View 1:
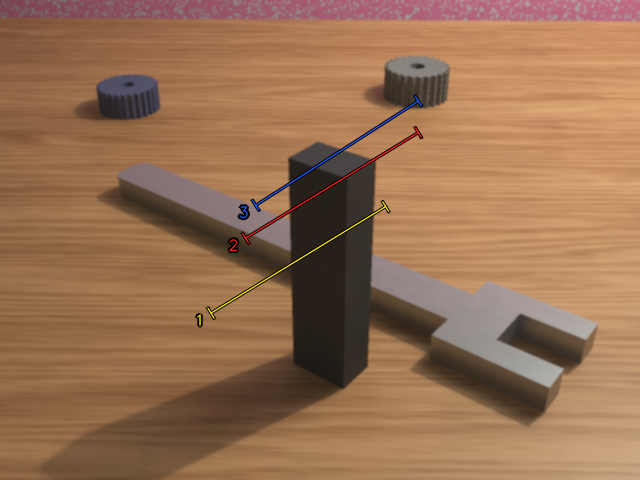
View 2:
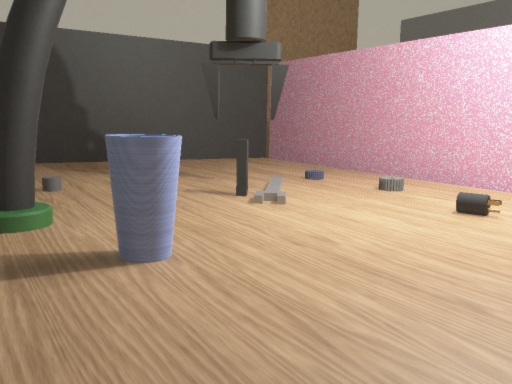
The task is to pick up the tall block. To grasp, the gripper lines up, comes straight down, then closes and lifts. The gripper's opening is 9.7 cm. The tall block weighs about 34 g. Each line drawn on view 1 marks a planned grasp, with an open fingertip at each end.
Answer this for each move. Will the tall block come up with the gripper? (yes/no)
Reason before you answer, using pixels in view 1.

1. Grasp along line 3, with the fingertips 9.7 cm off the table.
Open fingertips: [255, 205] and [418, 101]
Way in: clear.
Between the pads: nothing. They close 0.5 cm short of it.
Answer: no
